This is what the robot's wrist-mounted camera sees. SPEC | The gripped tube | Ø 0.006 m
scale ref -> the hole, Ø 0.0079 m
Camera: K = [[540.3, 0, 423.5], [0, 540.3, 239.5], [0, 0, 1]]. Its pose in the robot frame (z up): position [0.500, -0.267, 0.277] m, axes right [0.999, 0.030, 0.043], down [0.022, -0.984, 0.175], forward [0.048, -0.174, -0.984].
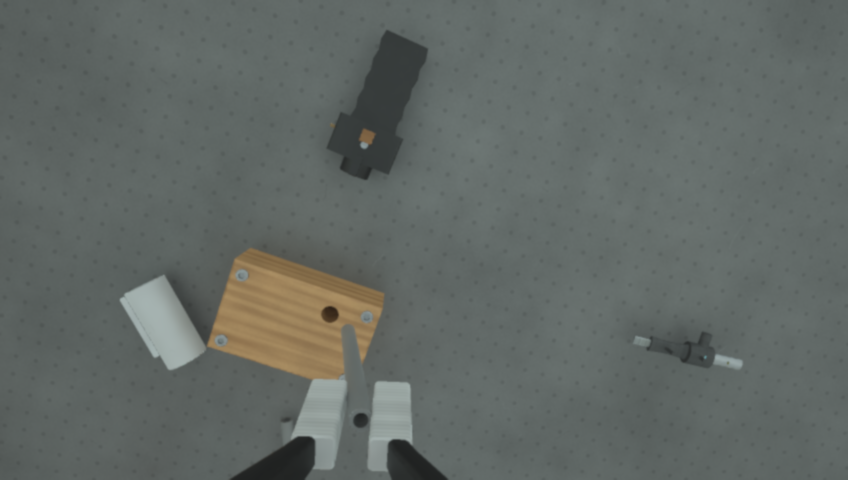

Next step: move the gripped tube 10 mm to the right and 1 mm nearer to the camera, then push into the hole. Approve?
No. That move goes the wrong way. Swing the gripped tube's tail end 5° to the left and 9° further from the camera, pivoting on its tip. Move the gripped tube 10 mm to the left and 1 mm nearer to the camera. Then slide it straight in.

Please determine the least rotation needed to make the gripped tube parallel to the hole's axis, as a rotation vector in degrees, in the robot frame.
[7, -7, 0]

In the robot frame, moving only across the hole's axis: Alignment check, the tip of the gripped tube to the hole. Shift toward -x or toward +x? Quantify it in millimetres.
-x, 9 mm

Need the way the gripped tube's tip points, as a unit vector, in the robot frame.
[-0.12, -0.13, -0.98]

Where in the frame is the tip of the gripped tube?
[347, 330]

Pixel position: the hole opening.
[329, 314]

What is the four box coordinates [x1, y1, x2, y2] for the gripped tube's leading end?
[340, 323, 354, 337]

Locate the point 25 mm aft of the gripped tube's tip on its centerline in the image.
[349, 344]

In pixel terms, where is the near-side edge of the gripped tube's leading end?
[350, 324]

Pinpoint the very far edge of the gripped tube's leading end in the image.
[345, 337]

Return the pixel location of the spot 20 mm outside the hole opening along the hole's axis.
[323, 329]

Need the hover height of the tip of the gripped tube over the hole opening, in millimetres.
9 mm

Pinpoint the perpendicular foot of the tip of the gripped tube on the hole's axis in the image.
[327, 321]

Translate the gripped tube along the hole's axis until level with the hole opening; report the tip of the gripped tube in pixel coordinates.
[349, 323]

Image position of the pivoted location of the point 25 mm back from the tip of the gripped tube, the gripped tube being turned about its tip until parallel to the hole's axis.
[341, 352]
